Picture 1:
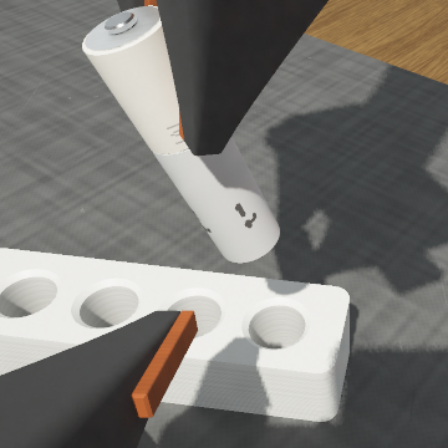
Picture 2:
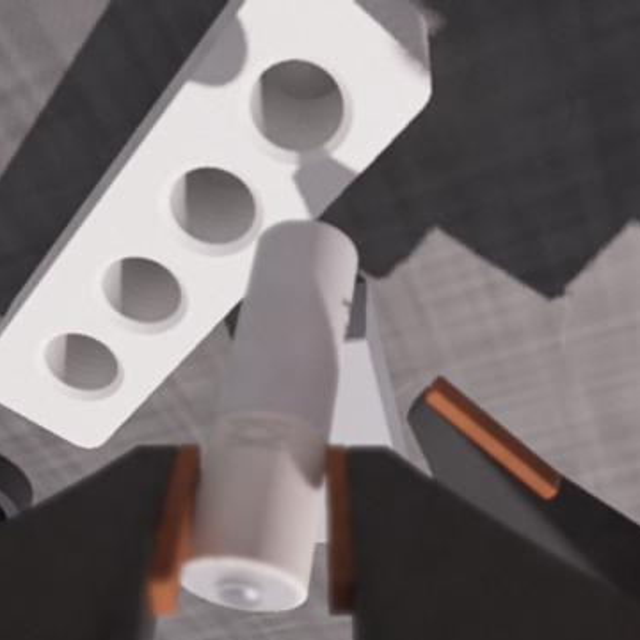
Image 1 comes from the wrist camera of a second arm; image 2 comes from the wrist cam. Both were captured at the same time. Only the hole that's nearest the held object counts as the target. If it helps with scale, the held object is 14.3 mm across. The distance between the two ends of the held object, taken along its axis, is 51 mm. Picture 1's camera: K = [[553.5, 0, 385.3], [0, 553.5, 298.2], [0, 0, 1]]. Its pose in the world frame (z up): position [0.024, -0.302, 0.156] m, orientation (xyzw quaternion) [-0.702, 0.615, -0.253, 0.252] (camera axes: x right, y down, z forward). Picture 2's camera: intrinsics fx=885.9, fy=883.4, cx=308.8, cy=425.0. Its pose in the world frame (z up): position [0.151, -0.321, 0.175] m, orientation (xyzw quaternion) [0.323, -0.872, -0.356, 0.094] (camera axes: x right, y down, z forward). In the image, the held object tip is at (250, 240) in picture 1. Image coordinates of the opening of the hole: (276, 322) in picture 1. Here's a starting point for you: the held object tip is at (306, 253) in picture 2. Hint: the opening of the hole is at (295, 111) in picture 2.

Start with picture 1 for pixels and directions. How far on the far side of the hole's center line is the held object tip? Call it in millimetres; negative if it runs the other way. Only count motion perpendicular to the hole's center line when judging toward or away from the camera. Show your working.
Picture 1: tip at (250, 240), hole at (276, 322)
Picture 2: tip at (306, 253), hole at (295, 111)
Let g be the gap along the axis, d the offset away from picture 1's camera, and s the offset to the right in picture 1
s ≈ -2.8 mm
In picture 1 it looks 19.6 mm out along the axis: 0.64 g + 0.77 d + 0.01 s = 19.6
In picture 2 it looks 5.1 mm across the axis (right is positive): -0.99 d + 0.12 s = 5.1
Solving: g = 37.3 mm, d = -5.5 mm
So: -5.5

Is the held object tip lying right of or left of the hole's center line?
left
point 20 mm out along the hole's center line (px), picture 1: (268, 273)
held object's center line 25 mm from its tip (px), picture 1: (198, 152)
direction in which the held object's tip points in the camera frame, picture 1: [0.22, 0.59, 0.78]
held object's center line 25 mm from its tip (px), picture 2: (278, 401)
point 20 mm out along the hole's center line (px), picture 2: (285, 167)
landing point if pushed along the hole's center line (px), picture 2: (321, 136)
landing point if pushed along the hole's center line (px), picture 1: (269, 339)
